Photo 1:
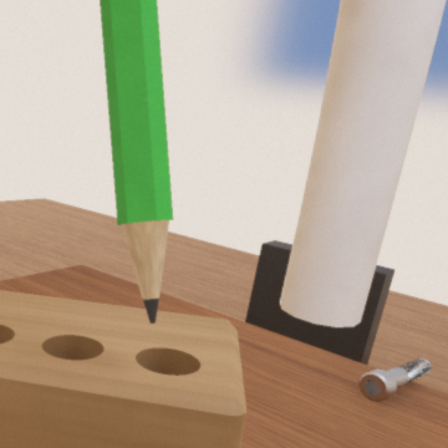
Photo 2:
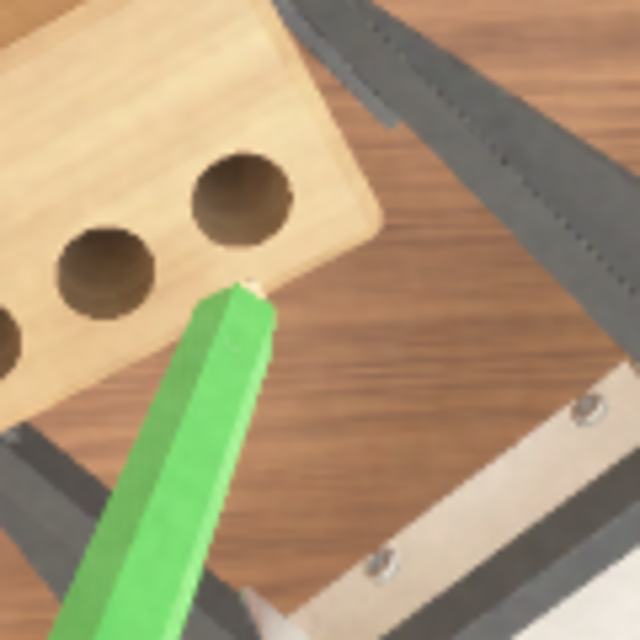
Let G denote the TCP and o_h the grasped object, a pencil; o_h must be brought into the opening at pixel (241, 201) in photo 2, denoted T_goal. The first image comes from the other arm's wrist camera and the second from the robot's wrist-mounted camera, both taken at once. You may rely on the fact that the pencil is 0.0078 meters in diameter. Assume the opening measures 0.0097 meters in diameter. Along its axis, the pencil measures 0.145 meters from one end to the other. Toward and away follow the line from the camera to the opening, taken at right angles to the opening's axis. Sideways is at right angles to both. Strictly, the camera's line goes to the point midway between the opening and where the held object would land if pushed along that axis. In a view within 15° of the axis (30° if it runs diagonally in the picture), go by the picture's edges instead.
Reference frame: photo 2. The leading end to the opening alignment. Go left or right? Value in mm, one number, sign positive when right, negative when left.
2.1

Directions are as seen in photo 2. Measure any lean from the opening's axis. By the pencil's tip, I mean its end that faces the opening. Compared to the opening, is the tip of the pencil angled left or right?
Right.

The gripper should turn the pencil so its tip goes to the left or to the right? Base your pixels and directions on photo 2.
So the tip goes to the left.

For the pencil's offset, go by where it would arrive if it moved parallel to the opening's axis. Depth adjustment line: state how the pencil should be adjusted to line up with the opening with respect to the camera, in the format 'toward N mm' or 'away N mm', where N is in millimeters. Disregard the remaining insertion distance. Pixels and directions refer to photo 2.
toward 4.8 mm

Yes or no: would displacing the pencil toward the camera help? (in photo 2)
Yes

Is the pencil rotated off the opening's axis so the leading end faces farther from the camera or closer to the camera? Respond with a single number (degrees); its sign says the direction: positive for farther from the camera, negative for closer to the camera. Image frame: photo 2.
10

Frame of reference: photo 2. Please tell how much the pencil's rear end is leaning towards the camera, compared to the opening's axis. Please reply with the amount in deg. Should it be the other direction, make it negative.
10
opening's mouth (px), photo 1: [167, 360]
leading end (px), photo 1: [152, 322]
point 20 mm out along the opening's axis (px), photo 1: [182, 230]
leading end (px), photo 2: [251, 280]
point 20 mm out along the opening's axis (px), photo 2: [275, 275]
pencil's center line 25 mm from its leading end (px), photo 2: [220, 363]
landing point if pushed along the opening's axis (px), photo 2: [240, 252]
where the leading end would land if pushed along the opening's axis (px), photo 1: [147, 371]
